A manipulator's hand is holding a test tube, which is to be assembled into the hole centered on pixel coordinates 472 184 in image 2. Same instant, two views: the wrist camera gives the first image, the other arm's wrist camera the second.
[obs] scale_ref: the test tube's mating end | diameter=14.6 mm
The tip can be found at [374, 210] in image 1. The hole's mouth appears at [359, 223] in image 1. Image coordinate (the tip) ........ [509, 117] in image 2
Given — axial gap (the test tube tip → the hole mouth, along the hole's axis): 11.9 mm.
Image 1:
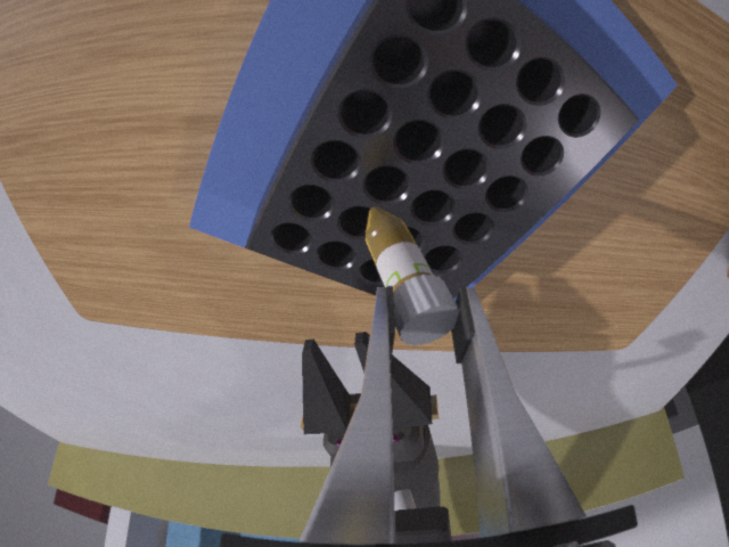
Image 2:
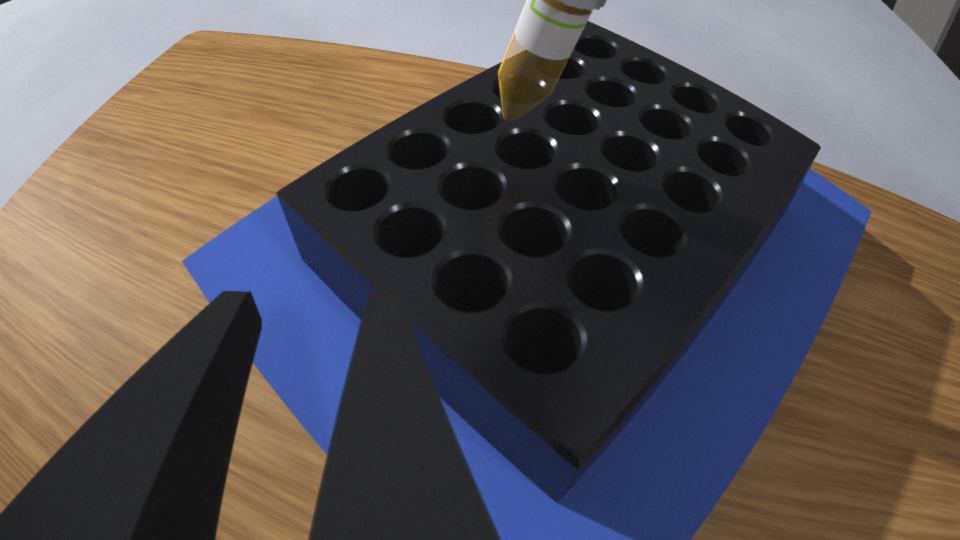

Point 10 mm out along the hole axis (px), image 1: [359, 239]
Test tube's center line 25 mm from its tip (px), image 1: [397, 257]
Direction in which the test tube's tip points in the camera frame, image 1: [-0.28, -0.71, 0.65]
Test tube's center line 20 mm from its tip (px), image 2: [534, 60]
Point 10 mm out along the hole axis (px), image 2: [472, 156]
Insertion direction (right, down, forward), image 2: [-0.01, 0.60, 0.80]
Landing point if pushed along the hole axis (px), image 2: [507, 150]
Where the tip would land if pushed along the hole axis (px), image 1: [374, 191]
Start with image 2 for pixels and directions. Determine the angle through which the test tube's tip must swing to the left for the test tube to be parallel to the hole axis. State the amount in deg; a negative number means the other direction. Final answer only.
-16
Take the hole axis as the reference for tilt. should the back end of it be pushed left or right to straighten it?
left
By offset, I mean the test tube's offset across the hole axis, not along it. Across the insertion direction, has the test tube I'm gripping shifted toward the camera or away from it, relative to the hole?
It has shifted away from the camera.
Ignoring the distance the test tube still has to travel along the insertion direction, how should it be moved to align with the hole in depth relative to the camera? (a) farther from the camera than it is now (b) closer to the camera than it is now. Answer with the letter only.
b
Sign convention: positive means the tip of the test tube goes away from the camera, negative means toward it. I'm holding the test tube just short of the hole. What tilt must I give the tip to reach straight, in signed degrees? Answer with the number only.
-4
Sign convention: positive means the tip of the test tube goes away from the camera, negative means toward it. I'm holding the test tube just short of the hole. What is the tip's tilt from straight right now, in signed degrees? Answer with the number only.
4
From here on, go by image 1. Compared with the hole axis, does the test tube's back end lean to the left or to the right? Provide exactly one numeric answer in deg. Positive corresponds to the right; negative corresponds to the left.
16
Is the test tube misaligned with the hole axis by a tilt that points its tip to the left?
Yes
